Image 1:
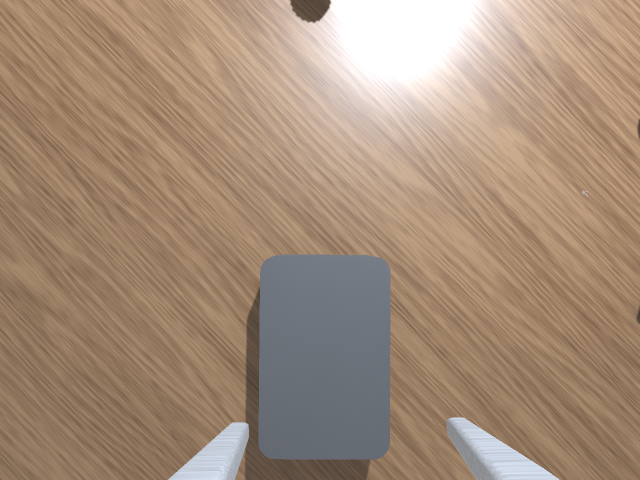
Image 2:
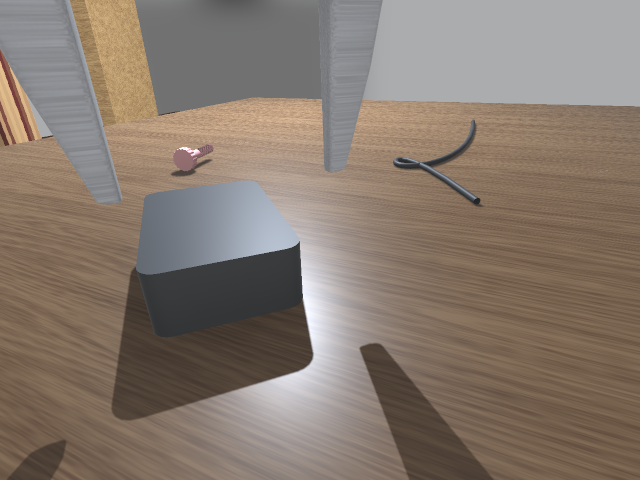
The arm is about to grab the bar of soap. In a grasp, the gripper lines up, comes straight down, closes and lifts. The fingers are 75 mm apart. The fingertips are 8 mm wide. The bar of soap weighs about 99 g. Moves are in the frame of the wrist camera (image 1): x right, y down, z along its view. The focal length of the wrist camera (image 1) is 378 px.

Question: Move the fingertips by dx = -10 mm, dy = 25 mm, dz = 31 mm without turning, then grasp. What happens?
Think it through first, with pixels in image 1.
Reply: Open fingertips: (239, 451) and (402, 447)
Their height above the table: 14 mm
Way in: clear.
The fingers overlap it by 12 mm from their tips.
They only catch its edge, so the first finger pushes it aside.
Answer: A finger catches its edge, and pushes it aside.
